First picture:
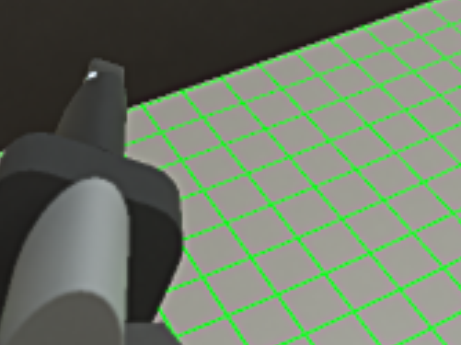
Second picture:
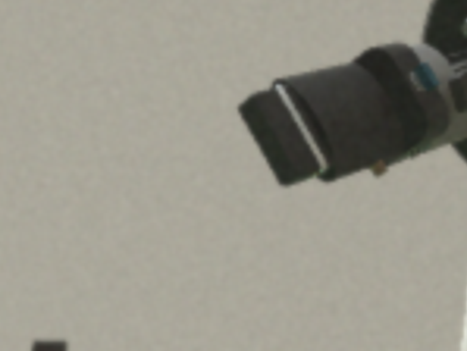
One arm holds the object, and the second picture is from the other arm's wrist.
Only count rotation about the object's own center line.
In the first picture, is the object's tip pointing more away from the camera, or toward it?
Away
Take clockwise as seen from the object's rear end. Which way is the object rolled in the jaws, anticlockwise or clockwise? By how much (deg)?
18° clockwise
